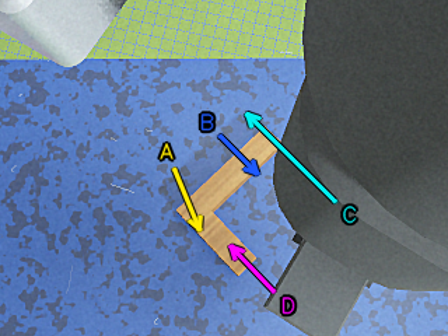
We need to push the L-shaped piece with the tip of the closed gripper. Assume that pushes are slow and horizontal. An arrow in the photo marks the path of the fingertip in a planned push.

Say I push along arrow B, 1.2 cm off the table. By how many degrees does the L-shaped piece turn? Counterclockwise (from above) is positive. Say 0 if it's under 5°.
-25
